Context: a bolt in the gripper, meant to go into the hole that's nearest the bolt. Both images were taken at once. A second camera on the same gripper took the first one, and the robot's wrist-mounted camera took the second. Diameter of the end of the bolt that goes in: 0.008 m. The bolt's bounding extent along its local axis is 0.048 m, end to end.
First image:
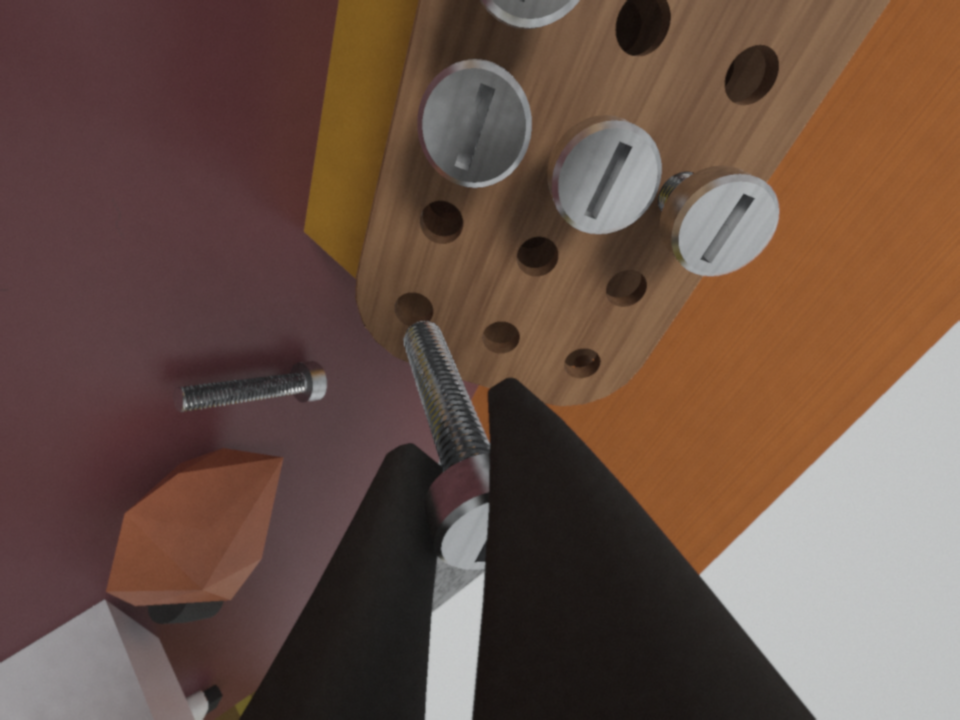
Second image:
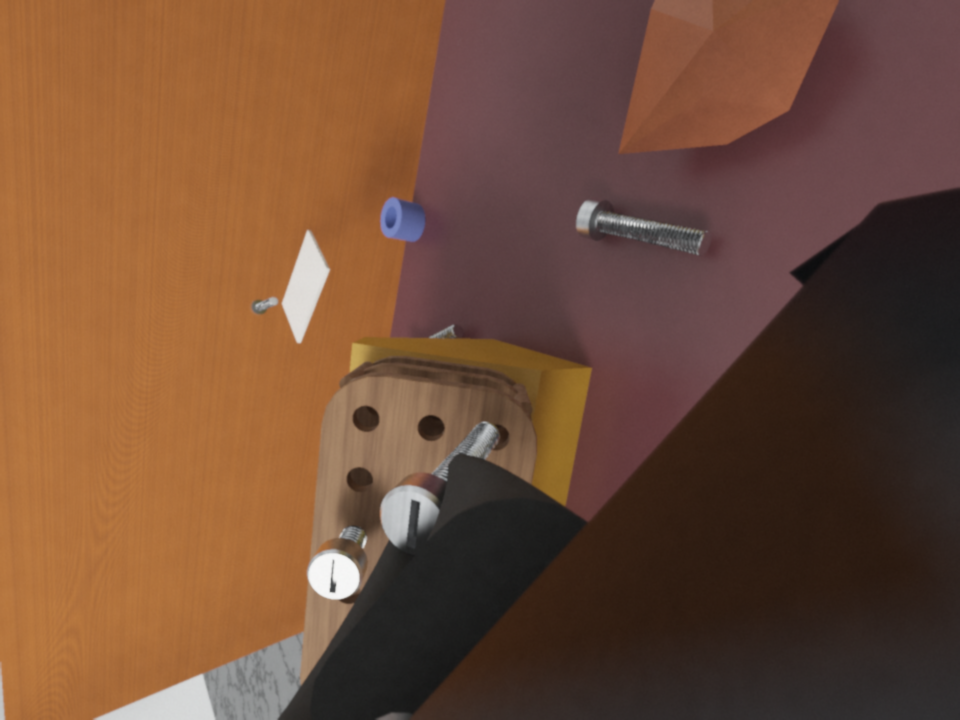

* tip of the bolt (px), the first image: (422, 336)
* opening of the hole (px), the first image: (413, 310)
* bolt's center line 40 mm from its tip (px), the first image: (477, 485)
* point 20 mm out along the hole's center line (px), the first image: (399, 363)
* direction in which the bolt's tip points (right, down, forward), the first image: [-0.29, -0.55, 0.78]
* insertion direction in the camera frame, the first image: [0.01, -0.56, 0.83]
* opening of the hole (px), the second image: (496, 437)
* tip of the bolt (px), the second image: (486, 434)
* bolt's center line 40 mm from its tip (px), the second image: (430, 503)
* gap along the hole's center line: 5 mm
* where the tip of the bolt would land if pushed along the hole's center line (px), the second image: (486, 428)
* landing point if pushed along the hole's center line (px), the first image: (424, 324)
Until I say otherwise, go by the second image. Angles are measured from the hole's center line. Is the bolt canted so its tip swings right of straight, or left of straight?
Right
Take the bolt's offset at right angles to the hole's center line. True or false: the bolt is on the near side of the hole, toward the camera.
True
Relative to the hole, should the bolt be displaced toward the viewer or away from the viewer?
Away from the viewer
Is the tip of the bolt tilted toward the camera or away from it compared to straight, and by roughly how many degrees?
Toward the camera, 2°
